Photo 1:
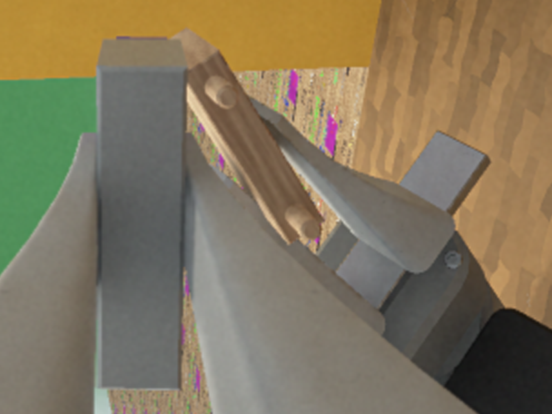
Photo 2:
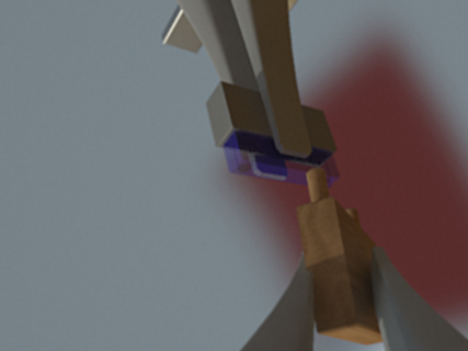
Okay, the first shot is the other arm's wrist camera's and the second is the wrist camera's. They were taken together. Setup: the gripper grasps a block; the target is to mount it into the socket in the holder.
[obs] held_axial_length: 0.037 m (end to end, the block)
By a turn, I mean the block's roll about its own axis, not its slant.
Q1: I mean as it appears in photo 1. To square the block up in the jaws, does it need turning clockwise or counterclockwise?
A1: Counterclockwise
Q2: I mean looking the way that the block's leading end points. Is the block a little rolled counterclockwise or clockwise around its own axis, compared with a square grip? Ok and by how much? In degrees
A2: 18° counterclockwise
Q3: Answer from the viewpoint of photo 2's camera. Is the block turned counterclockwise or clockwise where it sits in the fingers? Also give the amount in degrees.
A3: 18° counterclockwise
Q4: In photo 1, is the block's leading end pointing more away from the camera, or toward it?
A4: Toward
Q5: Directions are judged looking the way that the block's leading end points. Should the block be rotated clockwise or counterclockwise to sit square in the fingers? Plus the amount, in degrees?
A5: 18° clockwise
